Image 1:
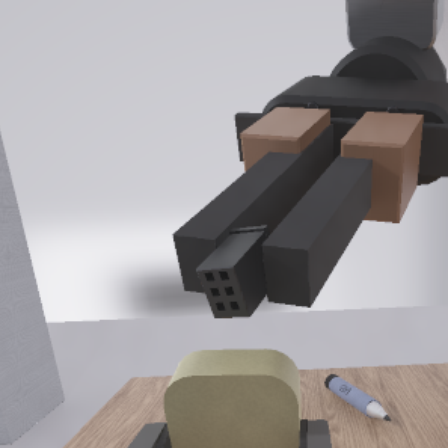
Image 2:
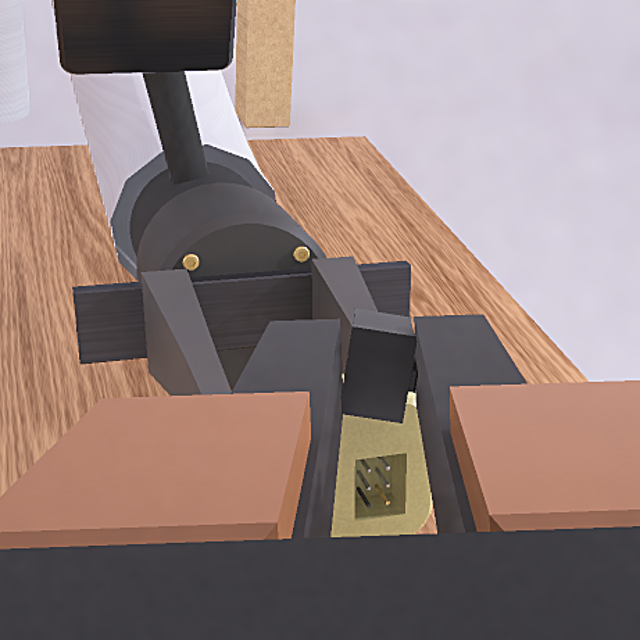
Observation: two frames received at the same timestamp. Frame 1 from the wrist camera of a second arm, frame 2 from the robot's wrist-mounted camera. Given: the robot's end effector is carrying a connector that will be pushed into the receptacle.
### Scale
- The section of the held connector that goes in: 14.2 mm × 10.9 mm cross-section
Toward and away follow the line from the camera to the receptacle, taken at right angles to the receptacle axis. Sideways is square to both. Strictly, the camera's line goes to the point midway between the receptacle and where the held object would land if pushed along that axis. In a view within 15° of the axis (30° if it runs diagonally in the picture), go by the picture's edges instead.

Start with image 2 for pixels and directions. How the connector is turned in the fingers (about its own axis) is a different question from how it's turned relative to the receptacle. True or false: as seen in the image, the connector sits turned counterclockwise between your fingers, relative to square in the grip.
False

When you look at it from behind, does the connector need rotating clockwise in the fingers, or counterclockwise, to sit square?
counterclockwise

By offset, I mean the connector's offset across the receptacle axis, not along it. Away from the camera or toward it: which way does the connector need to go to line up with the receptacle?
away

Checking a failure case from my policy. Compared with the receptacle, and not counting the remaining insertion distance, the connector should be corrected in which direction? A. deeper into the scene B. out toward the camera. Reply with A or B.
A

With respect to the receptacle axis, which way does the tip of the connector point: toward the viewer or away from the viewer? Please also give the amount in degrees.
away, 18°

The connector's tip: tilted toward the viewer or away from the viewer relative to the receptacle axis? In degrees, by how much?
away, 18°

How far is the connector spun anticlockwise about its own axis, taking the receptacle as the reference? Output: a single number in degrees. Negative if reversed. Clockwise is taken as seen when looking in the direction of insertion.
-10

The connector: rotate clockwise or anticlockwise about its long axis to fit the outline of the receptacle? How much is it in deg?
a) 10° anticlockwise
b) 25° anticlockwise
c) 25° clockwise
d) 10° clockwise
a

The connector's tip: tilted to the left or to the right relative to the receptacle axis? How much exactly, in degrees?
right, 9°

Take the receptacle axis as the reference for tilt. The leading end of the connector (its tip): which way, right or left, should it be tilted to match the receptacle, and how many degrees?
Left, 9°

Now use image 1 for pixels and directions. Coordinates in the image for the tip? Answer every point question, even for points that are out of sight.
[223, 294]

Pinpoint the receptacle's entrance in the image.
[226, 412]

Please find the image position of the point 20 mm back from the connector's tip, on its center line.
[252, 260]

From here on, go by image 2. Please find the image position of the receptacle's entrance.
[380, 487]

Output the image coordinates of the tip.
[377, 347]

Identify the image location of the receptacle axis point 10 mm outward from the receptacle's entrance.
[395, 510]

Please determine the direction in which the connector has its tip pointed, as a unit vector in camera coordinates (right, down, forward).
[-0.02, -0.20, 0.98]

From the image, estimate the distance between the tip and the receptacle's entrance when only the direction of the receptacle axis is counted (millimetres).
3.7 mm

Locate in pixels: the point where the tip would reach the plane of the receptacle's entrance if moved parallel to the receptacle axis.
[371, 341]

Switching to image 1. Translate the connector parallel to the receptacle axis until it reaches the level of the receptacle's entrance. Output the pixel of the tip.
[221, 299]
